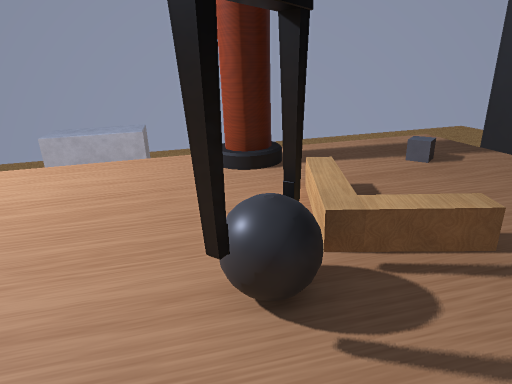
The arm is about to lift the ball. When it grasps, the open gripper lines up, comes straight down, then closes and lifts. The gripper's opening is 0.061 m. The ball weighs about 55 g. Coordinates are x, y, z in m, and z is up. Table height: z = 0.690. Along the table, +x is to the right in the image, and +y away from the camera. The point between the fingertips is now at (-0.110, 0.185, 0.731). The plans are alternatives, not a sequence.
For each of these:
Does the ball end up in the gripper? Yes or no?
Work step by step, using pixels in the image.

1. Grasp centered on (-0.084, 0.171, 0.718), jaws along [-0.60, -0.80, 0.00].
Open fingertips: (280, 293) and (340, 237)
Their height above the table: 0.028 m
Way in: clear.
The fingers overlap it by 0.017 m from their tips.
They only catch its edge, so the first finger pushes it aside.
Answer: No

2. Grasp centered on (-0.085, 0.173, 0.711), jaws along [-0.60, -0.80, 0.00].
Open fingertips: (278, 302) and (337, 245)
Their height above the table: 0.021 m
Way in: clear.
The fingers overlap it by 0.025 m from their tips.
They meet a corner or a slope.
That's too steep for friction to hold.
Answer: No

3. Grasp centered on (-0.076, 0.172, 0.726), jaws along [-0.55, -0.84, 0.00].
Open fingertips: (303, 275) and (351, 220)
Their height above the table: 0.036 m
Way in: clear.
Between the pads: nothing. They close 0.002 m to the side of it.
Answer: No

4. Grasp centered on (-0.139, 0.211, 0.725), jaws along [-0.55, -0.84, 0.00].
Open fingertips: (172, 239) and (240, 201)
Their height above the table: 0.035 m
Way in: clear.
Between the pads: nothing. They close 0.011 m to the side of it.
Answer: No

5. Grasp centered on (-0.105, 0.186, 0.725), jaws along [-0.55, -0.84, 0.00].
Open fingertips: (236, 262) and (296, 214)
Their height above the table: 0.035 m
Way in: clear.
The fingers overlap it by 0.021 m from their tips.
Width at the pads: 0.053 m
Once gripped, the pads press on it about 10° from head-on.
Weight: about 55 g
Center of mass: (270, 245), 0.001 m horizontally from the middle of where it's gripped
The pads can hold that.
Answer: Yes
